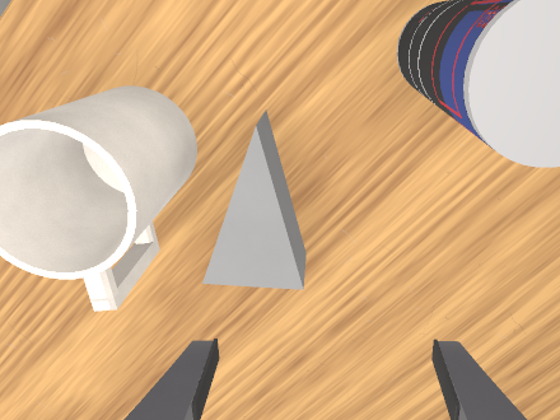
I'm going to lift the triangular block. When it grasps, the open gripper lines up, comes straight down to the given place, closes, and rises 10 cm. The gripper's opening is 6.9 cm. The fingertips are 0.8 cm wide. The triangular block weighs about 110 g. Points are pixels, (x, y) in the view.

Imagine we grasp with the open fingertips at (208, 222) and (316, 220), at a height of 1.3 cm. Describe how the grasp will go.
It's held firmly, and lifts cleanly.
